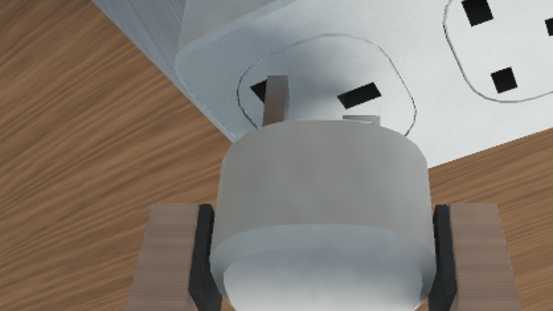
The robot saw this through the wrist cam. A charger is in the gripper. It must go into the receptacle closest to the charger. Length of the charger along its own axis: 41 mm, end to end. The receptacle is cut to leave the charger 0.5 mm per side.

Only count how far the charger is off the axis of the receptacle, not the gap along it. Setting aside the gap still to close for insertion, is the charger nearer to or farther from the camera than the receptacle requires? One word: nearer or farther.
nearer
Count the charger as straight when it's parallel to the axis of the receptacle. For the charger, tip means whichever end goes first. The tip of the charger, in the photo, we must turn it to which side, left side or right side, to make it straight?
left
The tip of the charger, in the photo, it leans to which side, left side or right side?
right
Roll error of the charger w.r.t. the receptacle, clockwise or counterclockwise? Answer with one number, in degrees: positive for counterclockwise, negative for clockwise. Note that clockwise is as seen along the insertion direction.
-26
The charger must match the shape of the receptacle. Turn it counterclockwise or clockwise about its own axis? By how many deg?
counterclockwise, 26°
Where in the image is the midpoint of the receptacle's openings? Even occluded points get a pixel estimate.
(329, 107)
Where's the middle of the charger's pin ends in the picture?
(326, 119)
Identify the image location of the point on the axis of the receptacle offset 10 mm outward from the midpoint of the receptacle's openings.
(331, 140)
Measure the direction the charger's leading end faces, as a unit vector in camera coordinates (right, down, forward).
[0.00, -0.85, 0.52]
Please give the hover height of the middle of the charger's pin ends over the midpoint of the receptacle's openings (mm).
6 mm
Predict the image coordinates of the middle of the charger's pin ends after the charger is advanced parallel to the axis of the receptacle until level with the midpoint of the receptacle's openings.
(325, 101)
